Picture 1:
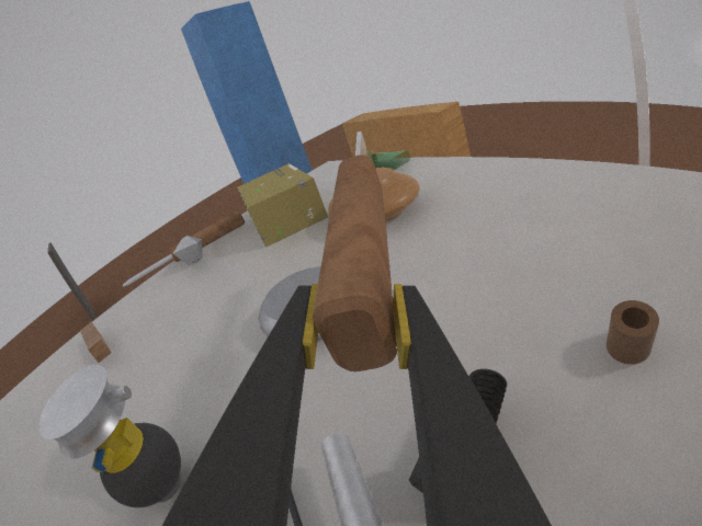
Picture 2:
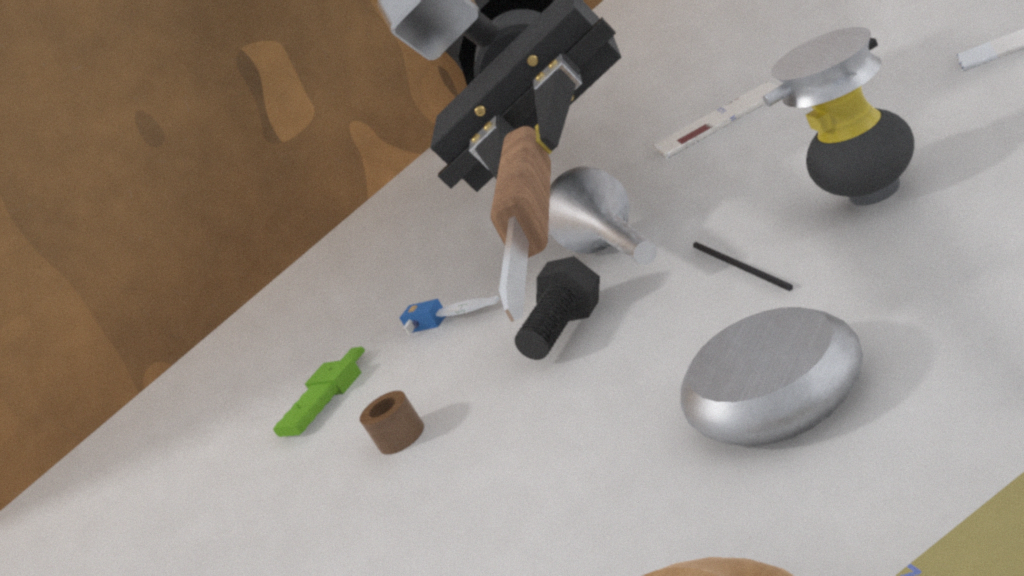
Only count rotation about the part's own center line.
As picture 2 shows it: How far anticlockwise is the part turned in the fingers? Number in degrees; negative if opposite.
-17
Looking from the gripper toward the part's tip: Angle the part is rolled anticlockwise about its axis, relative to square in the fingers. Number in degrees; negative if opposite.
+17
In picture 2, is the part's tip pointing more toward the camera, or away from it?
Toward
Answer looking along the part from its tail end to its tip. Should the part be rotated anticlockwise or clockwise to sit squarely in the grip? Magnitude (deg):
Clockwise, 17°
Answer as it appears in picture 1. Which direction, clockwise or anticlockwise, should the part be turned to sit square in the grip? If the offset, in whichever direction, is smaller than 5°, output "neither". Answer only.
Clockwise
